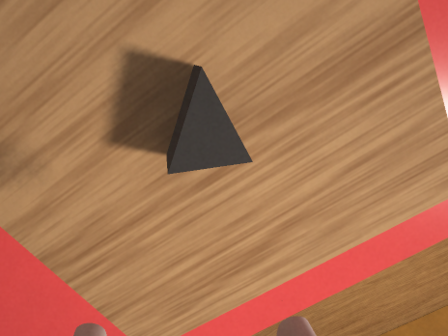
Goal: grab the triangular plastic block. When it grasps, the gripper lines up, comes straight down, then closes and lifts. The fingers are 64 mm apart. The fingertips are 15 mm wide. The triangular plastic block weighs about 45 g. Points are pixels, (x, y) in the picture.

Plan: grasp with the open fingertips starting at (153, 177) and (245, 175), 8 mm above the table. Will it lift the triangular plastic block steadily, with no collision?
No
